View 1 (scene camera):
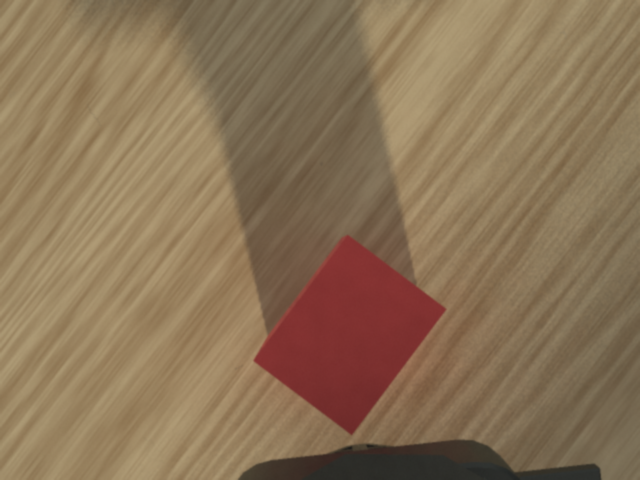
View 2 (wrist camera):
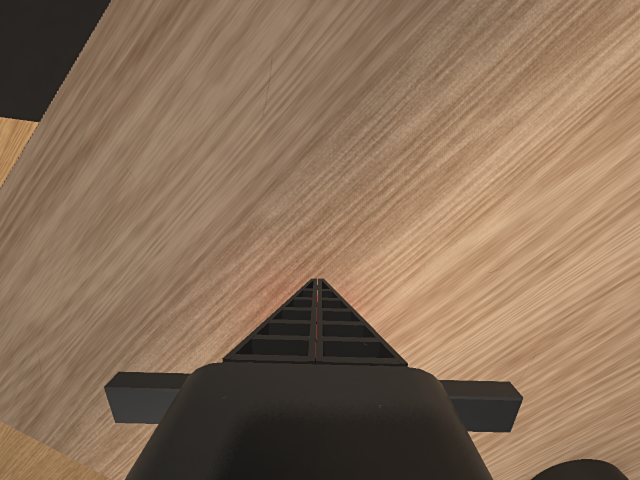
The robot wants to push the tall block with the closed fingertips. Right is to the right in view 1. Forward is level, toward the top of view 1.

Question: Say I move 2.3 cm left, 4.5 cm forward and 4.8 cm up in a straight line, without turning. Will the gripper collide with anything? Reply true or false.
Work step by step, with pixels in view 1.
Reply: Path of the gripper's tip: [359, 456] to [279, 327]
Height above the table: 2.1 cm to 6.9 cm
After 1.2 cm, a finger hits the tall block at [351, 435].
Answer: true
